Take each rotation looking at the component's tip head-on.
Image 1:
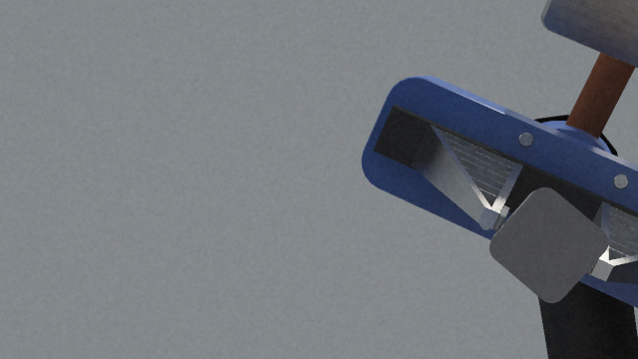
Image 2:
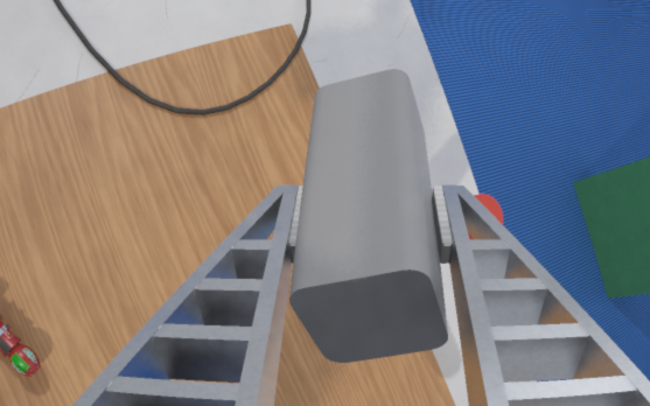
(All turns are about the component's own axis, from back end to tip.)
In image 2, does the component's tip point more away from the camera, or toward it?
away

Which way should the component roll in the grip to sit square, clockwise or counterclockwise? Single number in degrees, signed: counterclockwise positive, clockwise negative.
15.9
